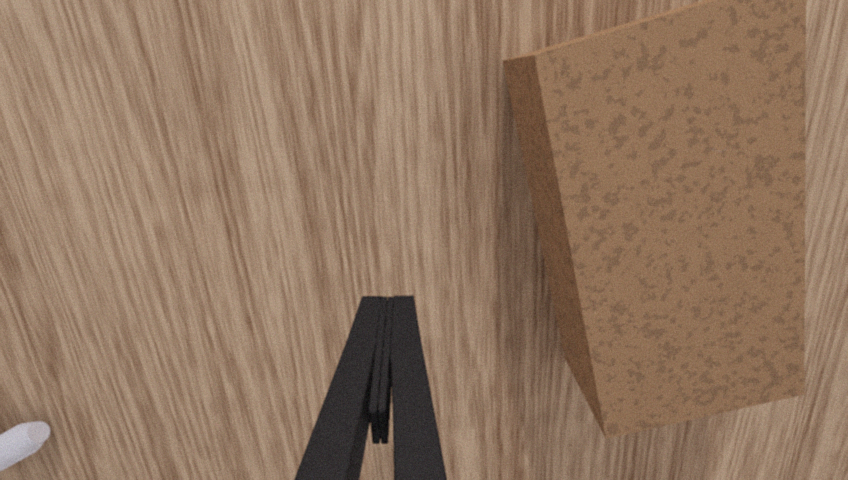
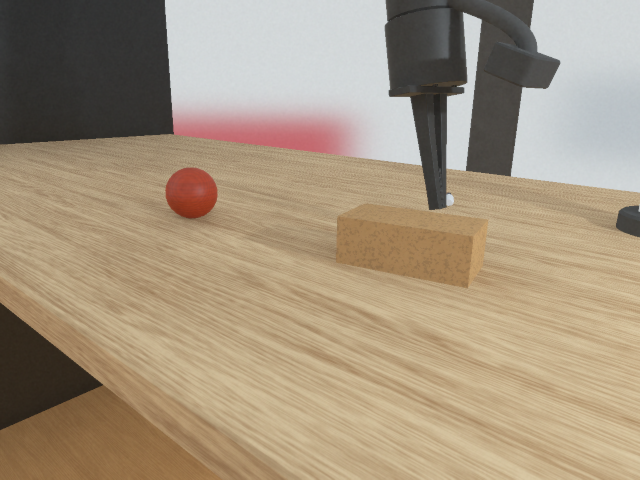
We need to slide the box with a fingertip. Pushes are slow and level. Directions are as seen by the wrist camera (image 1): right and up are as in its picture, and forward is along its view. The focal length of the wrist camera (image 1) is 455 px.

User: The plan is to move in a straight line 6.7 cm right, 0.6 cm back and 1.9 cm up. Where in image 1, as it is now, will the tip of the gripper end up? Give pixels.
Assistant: (631, 246)

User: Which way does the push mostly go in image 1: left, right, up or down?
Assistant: right

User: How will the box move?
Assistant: It slides along with almost no turn.

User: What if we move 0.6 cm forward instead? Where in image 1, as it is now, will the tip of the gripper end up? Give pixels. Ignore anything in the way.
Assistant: (390, 308)

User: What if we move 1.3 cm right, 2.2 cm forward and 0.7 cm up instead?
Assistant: (433, 281)

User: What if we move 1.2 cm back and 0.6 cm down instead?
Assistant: (385, 342)
